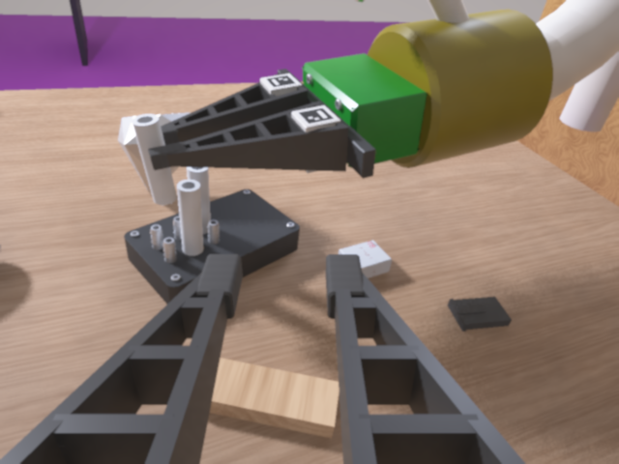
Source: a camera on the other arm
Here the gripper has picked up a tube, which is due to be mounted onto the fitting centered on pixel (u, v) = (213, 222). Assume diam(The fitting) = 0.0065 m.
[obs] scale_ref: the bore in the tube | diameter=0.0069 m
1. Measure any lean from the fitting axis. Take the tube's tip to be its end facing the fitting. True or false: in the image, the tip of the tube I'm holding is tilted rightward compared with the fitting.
True
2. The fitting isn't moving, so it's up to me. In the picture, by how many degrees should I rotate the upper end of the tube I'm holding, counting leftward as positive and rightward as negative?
-6.7°
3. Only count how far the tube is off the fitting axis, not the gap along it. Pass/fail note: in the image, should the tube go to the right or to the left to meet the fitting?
To the right
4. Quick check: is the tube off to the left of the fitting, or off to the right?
It's off to the left.
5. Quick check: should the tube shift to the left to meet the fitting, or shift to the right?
It should shift to the right.
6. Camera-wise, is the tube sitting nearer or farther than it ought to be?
nearer
